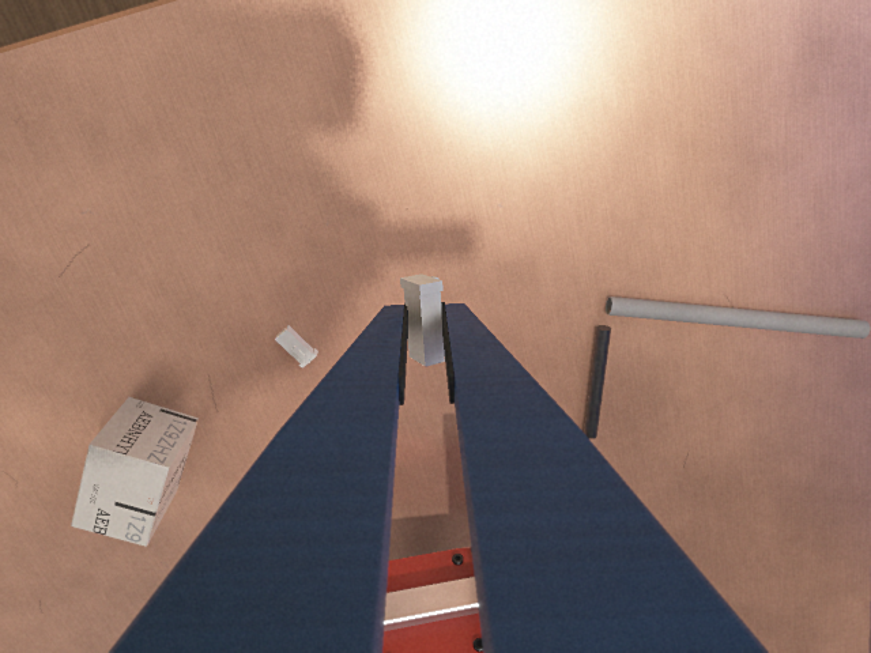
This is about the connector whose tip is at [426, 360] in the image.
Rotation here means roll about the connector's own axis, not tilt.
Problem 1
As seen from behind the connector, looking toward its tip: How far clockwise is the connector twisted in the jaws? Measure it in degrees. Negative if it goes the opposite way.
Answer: -28
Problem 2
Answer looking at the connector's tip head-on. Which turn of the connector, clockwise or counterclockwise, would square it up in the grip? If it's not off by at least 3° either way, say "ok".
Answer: Counterclockwise
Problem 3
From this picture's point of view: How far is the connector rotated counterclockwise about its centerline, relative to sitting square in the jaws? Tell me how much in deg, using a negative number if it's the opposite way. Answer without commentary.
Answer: +28
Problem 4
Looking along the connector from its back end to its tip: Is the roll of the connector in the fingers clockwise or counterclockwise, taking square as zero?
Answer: Counterclockwise
